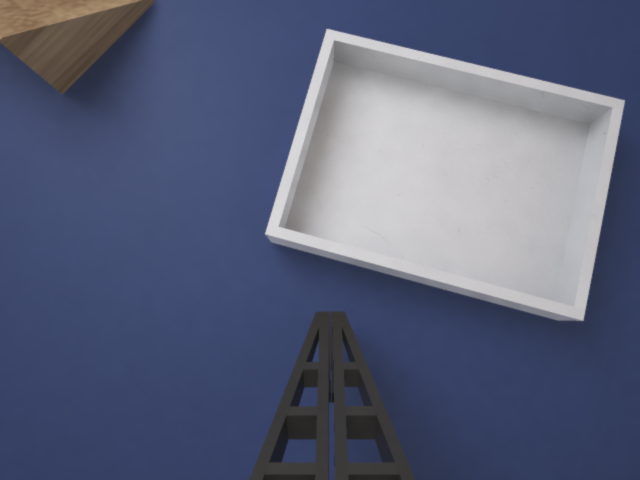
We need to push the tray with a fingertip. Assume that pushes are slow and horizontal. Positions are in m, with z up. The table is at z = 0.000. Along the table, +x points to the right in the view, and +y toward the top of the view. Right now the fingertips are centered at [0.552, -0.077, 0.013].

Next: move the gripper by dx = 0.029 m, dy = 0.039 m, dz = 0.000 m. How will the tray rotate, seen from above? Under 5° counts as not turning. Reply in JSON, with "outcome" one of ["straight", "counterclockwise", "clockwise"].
{"outcome": "straight"}
